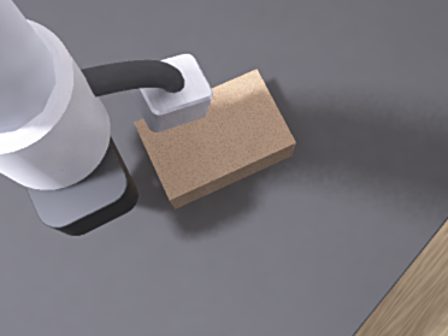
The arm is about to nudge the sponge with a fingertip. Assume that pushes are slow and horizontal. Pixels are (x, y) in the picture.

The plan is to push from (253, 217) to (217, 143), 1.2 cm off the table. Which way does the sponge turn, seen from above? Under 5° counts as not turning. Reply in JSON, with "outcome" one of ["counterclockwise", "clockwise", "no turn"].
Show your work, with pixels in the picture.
In the picture, it goes mostly up.
The center of mass is at (215, 139).
The push's line passes through the center of mass.
Pushing up, through the center of mass, slides it with almost no turn.
Answer: {"outcome": "no turn"}
